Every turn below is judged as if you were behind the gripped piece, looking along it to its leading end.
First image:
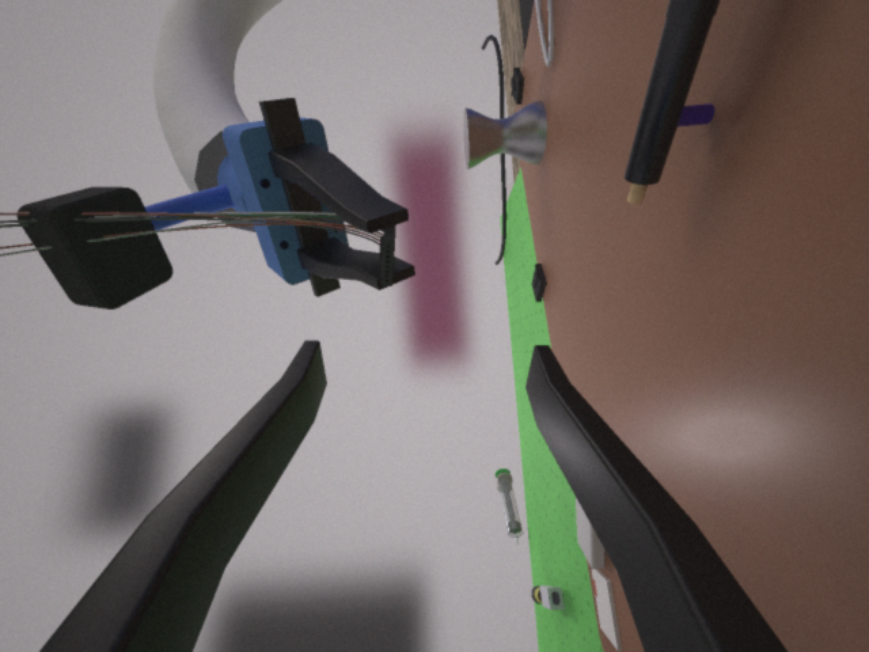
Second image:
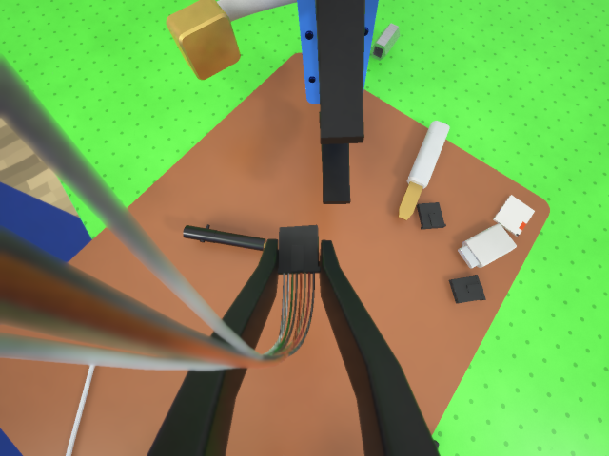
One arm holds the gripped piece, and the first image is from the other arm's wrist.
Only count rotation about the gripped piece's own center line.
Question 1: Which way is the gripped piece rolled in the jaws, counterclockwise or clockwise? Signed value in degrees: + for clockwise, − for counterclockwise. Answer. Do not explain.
-10
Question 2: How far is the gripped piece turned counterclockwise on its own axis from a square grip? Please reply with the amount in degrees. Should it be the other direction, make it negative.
10
